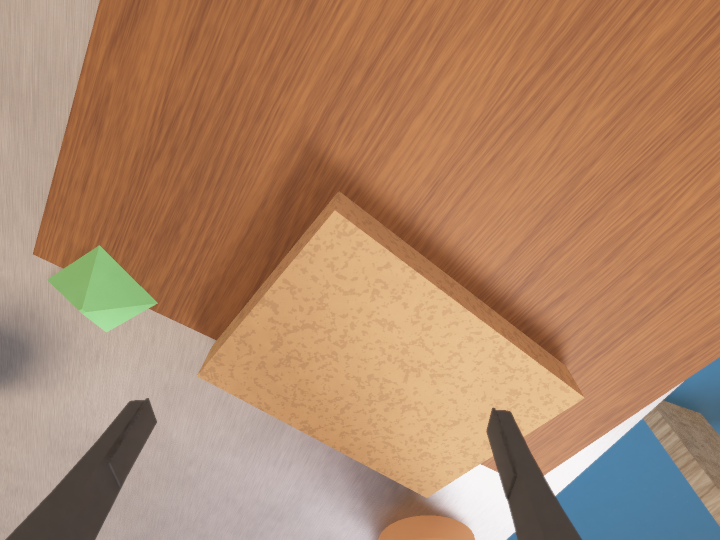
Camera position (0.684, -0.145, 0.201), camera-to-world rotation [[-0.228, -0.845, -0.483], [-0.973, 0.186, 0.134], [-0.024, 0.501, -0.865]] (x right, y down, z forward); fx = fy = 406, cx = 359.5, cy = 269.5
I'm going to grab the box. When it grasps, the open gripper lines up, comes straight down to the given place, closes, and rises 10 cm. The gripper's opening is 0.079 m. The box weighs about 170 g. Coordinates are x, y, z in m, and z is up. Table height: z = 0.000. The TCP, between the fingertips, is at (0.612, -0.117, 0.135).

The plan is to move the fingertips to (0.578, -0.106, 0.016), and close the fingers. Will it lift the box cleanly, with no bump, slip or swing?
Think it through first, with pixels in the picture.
Open fingertips: (268, 278) and (416, 281)
Their height above the table: 0.016 m
Way in: a finger hits the box at (419, 285).
Answer: No.

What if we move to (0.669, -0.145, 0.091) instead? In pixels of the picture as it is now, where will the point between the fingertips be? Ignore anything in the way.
(386, 105)

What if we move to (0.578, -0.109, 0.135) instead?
(327, 500)
